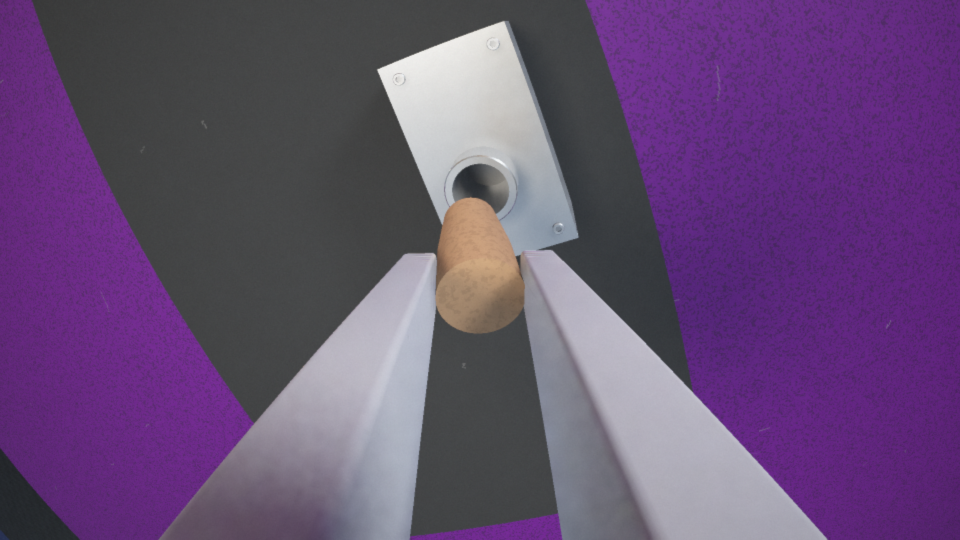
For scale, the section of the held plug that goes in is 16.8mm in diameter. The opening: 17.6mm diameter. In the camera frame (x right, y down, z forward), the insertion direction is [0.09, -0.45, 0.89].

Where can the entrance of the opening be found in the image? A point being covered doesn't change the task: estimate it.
[480, 191]
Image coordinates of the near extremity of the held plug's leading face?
[476, 198]
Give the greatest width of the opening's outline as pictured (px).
57 px
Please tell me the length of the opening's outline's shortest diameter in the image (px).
54 px
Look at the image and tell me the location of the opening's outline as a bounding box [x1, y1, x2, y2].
[452, 163, 509, 217]
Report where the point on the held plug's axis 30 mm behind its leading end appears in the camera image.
[479, 288]
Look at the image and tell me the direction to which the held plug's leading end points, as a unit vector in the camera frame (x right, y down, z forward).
[-0.08, -0.52, 0.85]
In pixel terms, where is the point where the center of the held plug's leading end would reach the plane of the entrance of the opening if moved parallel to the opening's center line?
[481, 183]
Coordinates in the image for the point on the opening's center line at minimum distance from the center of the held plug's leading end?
[469, 231]
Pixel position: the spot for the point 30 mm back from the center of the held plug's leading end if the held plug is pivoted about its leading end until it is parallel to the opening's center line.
[454, 277]
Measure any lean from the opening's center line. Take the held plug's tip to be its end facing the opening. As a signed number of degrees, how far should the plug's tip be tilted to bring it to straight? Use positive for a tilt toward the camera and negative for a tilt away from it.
-2.2°
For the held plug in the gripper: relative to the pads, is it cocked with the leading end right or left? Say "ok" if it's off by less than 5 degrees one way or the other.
ok
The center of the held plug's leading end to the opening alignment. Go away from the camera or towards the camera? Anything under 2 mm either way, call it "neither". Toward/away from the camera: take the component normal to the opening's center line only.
away
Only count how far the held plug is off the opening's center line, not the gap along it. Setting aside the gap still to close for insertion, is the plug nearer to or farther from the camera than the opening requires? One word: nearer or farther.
nearer
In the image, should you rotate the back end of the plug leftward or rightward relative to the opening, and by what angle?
Leftward, 10.6°
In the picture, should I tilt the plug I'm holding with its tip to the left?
No
